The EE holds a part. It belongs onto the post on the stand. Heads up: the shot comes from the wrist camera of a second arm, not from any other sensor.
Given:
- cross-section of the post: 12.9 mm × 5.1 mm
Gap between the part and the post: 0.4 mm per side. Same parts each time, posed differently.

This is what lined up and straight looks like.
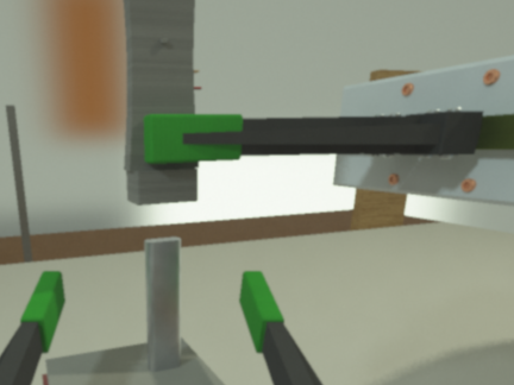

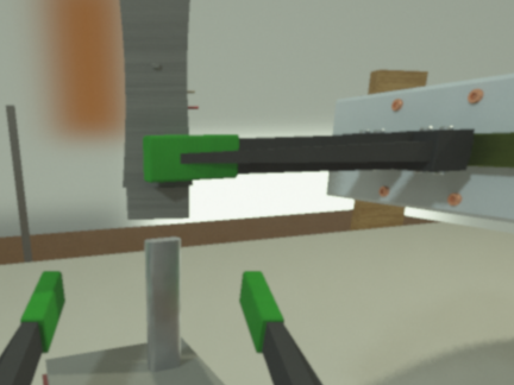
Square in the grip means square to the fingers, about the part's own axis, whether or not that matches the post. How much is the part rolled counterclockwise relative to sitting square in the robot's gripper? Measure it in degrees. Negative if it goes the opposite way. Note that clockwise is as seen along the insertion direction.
-19
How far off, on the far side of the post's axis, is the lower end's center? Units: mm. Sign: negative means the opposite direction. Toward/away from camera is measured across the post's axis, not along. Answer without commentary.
+4
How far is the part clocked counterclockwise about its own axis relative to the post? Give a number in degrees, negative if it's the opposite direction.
-19
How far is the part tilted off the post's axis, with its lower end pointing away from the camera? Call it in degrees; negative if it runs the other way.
0

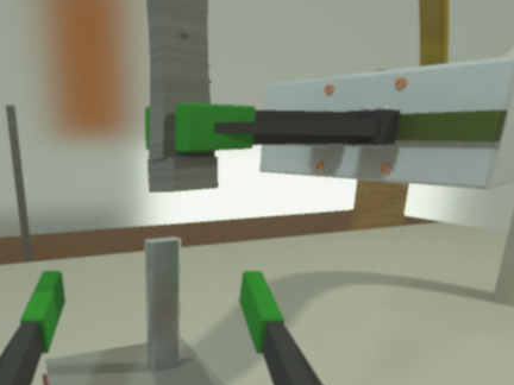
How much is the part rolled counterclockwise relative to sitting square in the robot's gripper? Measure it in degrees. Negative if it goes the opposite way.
0
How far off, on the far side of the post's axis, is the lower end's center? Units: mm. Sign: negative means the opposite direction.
+2
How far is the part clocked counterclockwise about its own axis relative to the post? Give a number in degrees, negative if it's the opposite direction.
+21
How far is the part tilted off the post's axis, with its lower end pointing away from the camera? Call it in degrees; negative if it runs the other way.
-4

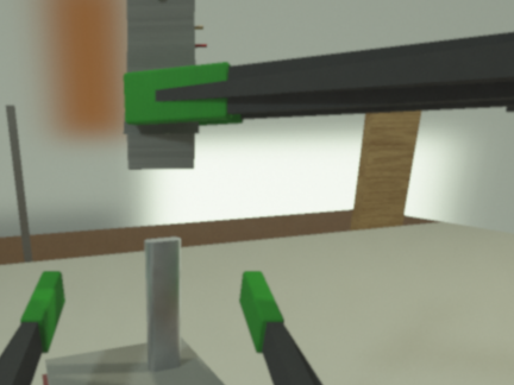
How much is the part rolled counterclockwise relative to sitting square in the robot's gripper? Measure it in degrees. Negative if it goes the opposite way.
+17
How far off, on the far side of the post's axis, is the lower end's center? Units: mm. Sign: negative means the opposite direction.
0
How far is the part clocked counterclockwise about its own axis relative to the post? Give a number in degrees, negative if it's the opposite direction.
-22
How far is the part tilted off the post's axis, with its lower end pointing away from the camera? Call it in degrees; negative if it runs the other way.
+2

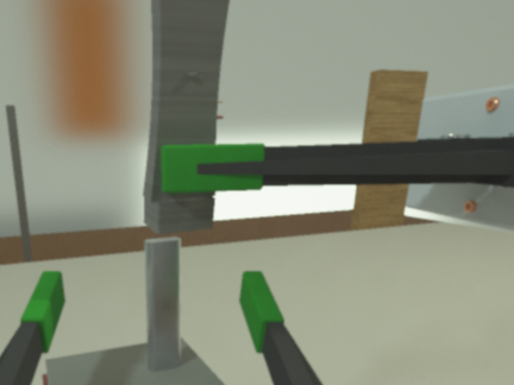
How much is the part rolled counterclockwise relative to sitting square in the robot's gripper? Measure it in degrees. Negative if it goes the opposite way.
+18
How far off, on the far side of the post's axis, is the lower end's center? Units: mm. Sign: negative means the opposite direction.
+2
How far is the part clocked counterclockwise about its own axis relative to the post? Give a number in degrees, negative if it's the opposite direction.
+4
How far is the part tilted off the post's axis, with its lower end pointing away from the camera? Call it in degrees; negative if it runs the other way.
+8

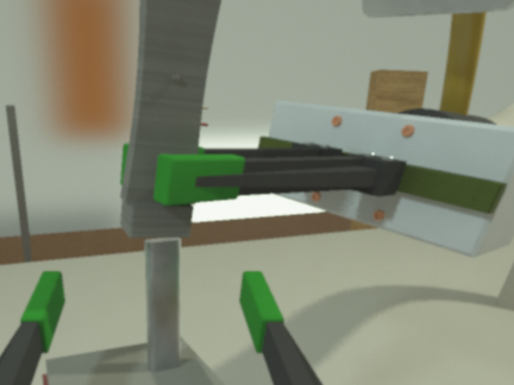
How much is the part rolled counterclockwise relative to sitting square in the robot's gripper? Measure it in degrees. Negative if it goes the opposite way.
-18
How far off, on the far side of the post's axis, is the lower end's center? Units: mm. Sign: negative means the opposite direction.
-3
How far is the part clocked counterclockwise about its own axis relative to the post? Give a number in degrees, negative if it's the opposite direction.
0
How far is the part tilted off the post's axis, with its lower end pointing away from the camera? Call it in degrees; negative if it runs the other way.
+7

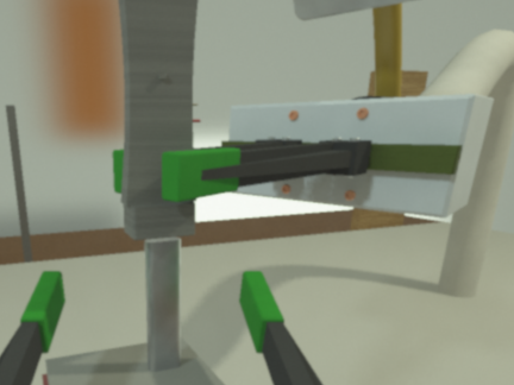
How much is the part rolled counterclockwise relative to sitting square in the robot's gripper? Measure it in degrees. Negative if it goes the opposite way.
-27
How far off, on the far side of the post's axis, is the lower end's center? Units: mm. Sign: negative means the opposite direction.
-4
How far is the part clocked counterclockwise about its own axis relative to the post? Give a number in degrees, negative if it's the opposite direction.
0
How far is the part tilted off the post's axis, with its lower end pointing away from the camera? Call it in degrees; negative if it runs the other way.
+2

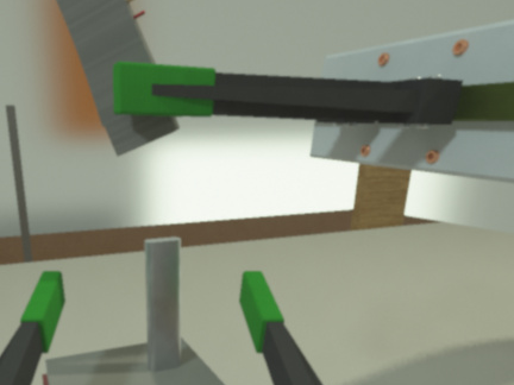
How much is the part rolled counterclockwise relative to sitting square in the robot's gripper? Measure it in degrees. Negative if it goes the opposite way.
-29
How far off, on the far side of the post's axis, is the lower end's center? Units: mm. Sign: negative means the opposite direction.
+7
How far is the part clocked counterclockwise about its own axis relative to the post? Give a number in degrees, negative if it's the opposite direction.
-31
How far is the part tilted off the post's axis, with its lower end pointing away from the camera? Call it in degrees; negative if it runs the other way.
+2
